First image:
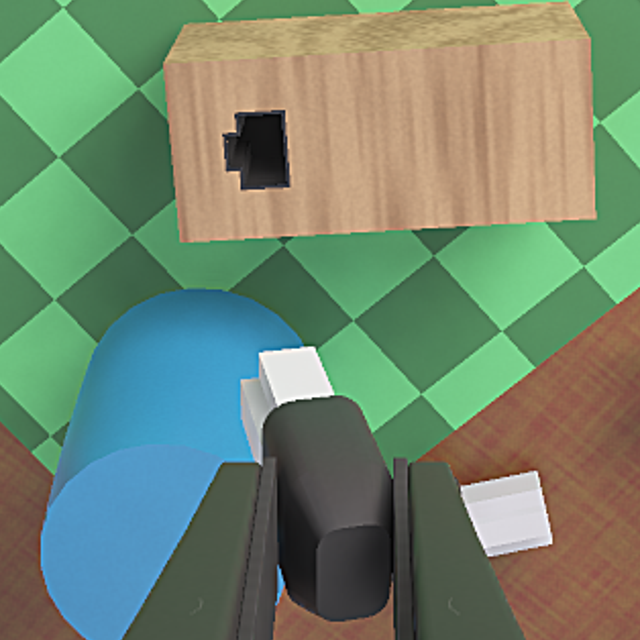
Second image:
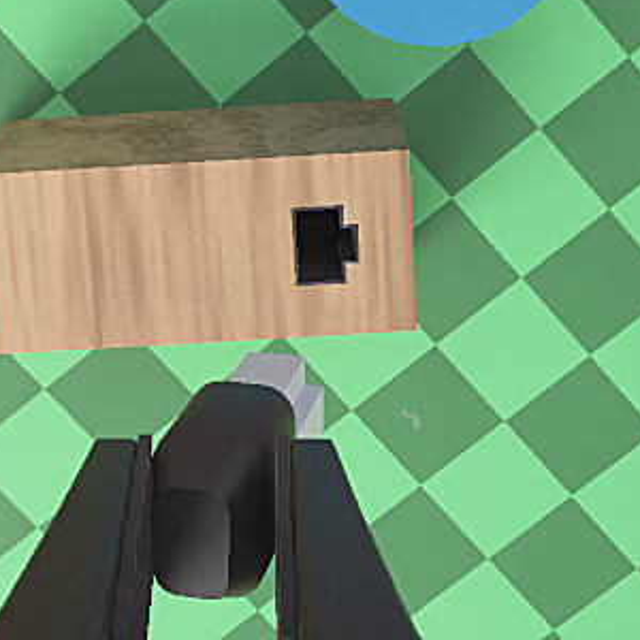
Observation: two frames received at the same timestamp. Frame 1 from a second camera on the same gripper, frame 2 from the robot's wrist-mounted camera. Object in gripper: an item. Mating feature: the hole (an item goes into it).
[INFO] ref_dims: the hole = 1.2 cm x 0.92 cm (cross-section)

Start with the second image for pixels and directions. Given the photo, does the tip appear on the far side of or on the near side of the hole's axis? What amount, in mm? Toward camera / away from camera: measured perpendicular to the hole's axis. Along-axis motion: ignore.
near side, 8.7 mm
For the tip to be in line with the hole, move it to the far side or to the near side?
far side
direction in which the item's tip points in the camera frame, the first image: [-0.24, -0.30, 0.92]
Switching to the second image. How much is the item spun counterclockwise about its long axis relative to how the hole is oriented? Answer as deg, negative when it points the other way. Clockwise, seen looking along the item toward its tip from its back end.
-4
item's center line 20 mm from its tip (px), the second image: [231, 476]
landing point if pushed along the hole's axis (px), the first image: [310, 198]
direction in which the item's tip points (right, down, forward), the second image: [0.24, -0.14, 0.96]
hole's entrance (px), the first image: [262, 150]
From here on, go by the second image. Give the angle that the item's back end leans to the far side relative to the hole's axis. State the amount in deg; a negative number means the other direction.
-5
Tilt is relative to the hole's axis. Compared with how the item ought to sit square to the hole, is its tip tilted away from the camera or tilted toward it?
Away from the camera
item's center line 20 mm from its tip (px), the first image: [321, 487]
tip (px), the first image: [286, 392]
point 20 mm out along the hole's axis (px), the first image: [253, 190]
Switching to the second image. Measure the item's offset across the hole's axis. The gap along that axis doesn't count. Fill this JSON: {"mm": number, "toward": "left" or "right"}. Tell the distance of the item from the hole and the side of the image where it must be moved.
{"mm": 7.0, "toward": "right"}
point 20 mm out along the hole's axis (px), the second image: [324, 296]
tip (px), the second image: [276, 401]
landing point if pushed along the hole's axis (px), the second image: [271, 196]
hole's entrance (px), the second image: [319, 245]
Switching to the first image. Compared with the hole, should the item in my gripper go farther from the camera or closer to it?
It should go closer to the camera.
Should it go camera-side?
Yes.
